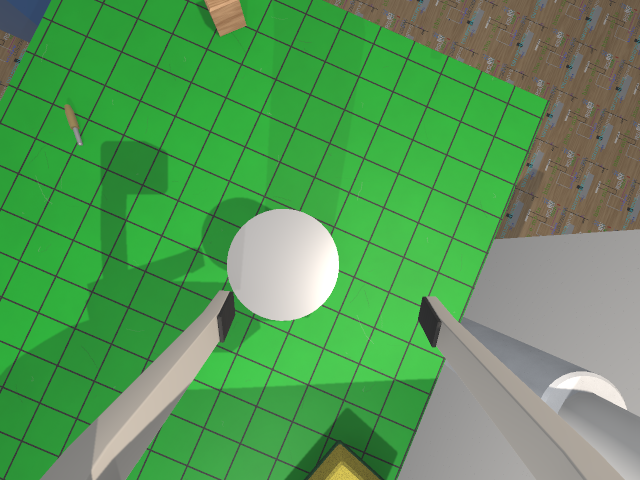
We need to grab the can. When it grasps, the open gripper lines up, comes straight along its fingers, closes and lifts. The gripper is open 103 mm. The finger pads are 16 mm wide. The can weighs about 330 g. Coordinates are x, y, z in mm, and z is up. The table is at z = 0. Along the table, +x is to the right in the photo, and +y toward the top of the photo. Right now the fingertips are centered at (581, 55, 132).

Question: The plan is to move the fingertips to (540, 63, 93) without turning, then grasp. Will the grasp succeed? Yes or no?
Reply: Yes

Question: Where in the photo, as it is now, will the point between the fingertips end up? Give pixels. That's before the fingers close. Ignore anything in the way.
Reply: (264, 283)

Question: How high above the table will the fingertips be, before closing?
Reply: 93 mm
